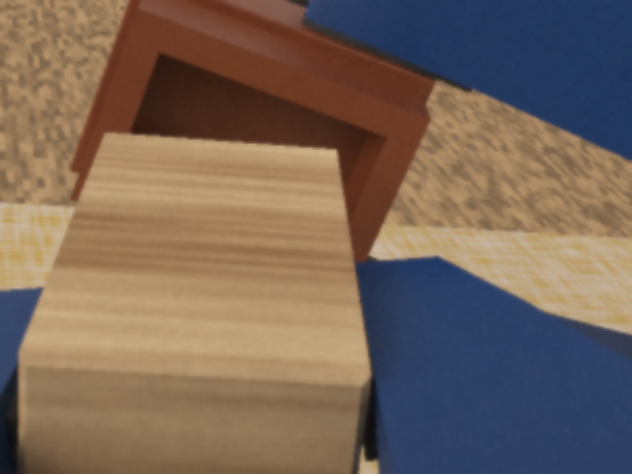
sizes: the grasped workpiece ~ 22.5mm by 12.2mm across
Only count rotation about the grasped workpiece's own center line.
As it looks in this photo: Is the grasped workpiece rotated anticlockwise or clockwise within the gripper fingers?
clockwise
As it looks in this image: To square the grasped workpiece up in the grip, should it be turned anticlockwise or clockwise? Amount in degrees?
anticlockwise, 9.4 degrees
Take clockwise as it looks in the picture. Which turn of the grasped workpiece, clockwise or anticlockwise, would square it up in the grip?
anticlockwise
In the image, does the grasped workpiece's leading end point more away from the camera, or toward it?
away
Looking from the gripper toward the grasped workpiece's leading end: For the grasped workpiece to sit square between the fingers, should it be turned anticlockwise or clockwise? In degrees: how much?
anticlockwise, 9.4 degrees
